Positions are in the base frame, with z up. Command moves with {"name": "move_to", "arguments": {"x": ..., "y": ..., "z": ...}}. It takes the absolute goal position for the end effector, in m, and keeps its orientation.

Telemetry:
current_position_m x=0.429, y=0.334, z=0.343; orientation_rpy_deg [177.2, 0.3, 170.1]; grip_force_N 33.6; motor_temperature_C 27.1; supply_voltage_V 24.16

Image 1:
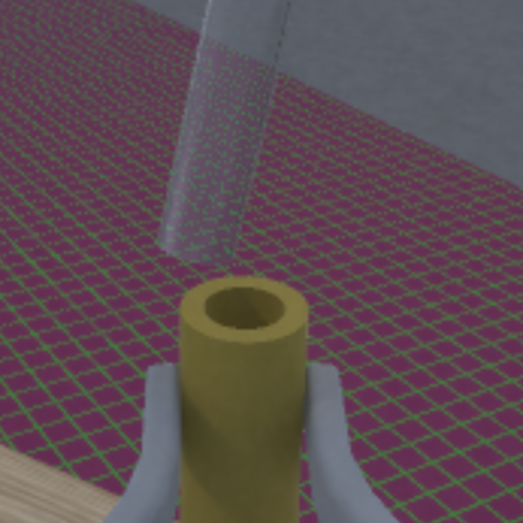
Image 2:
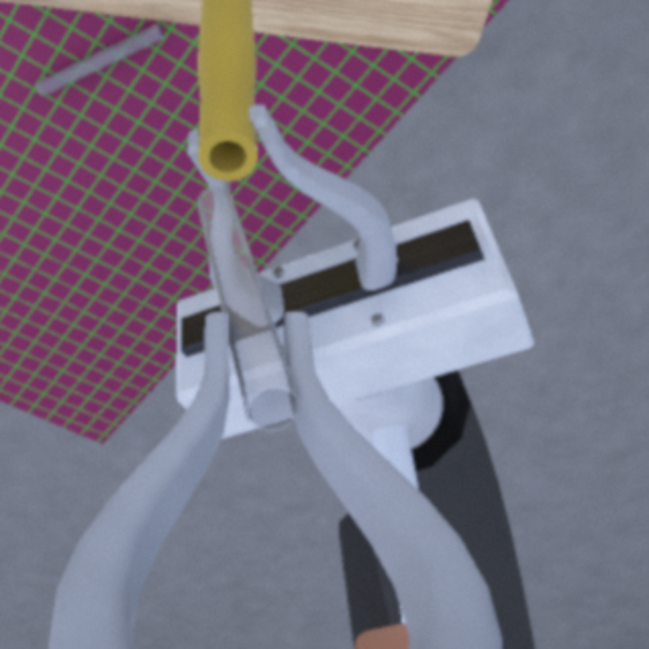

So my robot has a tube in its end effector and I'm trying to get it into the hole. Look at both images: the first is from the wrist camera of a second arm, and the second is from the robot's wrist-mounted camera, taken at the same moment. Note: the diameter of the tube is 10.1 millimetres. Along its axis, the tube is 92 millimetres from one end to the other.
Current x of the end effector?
0.429
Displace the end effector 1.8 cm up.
{"name": "move_to", "arguments": {"x": 0.429, "y": 0.334, "z": 0.361}}
